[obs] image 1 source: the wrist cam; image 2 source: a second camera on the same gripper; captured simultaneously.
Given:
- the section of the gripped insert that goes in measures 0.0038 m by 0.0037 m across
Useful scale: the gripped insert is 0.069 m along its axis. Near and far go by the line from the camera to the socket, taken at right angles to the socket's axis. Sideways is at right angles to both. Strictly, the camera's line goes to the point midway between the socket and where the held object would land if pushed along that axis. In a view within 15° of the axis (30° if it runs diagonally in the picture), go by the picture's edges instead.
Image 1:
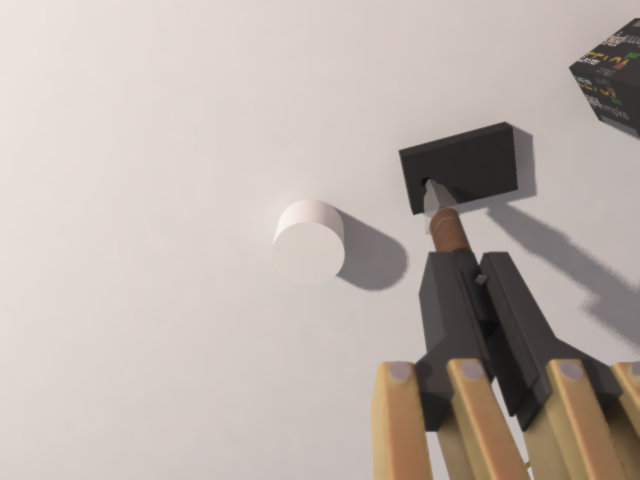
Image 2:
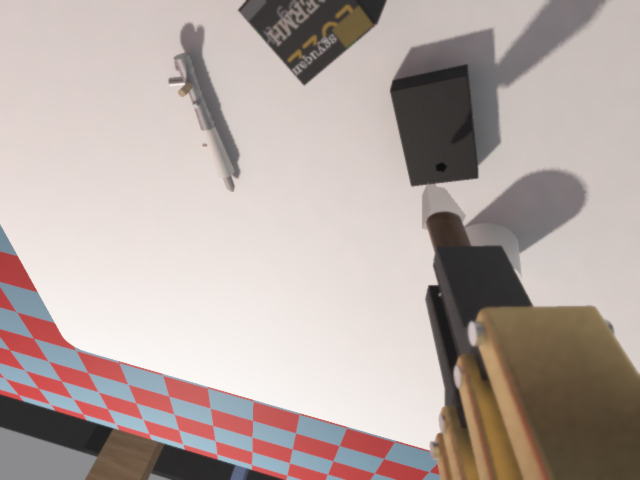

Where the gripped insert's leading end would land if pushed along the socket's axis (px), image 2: (431, 167)
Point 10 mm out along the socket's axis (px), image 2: (439, 182)
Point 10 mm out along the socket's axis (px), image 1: (431, 191)

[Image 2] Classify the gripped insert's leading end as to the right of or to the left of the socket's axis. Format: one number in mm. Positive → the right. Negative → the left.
-3.6

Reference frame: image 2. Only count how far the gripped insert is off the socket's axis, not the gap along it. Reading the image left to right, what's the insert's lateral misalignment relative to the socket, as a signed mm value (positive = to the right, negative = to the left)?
-3.6 mm
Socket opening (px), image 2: (441, 167)

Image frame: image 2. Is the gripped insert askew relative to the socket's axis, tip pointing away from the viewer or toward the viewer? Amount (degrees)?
Away, 1°
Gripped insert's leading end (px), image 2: (429, 181)
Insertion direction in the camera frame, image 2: [0.24, -0.69, 0.68]
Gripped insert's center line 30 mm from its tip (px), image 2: (447, 234)

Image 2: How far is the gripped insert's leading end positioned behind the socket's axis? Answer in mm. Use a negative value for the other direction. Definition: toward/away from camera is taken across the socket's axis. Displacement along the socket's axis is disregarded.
0.4
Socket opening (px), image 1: (426, 182)

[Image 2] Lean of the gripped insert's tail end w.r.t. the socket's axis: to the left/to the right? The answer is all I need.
Right
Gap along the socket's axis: 8.8 mm
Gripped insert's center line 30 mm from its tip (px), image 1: (447, 234)
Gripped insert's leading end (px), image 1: (429, 181)
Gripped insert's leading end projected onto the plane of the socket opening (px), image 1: (425, 173)
